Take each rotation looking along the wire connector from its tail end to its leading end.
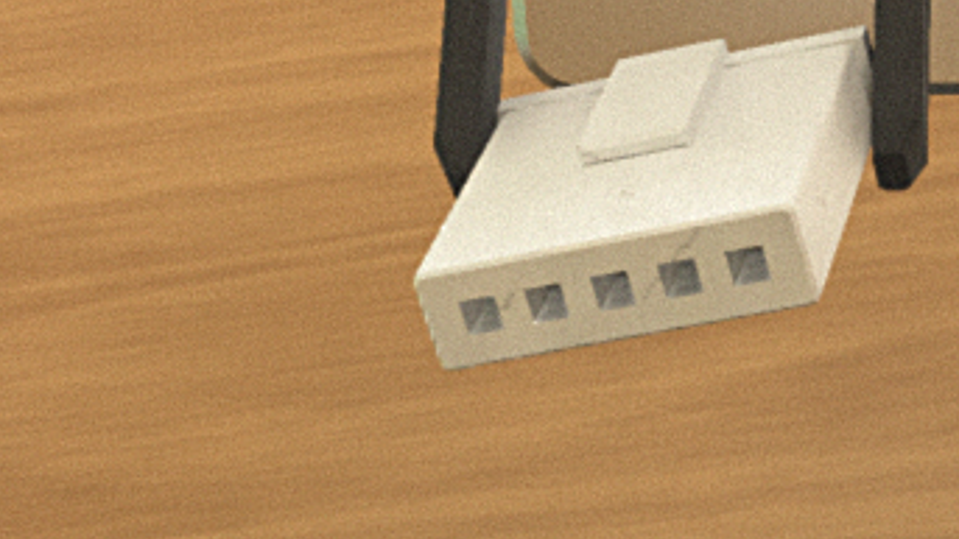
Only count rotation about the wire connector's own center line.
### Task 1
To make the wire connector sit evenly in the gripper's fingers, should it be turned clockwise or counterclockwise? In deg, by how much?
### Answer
counterclockwise, 10°
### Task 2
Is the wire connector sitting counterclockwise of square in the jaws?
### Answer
no
